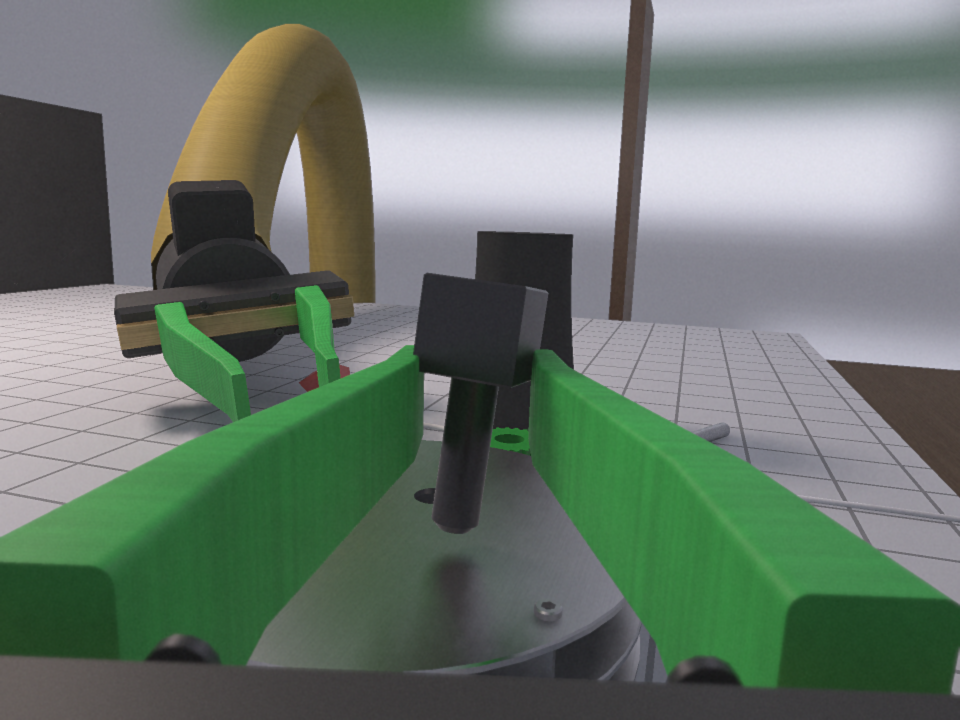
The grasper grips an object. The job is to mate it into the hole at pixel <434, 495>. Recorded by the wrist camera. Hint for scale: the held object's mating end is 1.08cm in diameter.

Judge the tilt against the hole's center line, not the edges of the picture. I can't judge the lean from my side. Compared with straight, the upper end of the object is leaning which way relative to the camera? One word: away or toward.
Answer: away

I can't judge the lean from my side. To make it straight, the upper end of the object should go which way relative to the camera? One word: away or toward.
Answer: toward

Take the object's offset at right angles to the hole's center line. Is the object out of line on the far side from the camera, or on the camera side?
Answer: On the camera side, 29.3 mm.

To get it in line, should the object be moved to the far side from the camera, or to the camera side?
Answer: To the far side from the camera, 29.3 mm.

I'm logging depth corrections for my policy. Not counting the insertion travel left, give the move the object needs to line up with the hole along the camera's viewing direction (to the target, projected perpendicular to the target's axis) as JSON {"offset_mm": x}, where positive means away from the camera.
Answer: {"offset_mm": 29.3}

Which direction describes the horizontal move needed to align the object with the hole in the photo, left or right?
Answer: Left

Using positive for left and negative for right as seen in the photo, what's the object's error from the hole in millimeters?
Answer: -4.9 mm

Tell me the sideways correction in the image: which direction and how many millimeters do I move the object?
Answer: Left, 4.9 mm

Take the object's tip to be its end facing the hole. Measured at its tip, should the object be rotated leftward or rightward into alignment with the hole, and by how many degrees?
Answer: Rightward, 7°

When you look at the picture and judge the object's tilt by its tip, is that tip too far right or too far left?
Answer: The tip is too far left.

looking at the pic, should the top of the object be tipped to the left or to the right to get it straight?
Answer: left
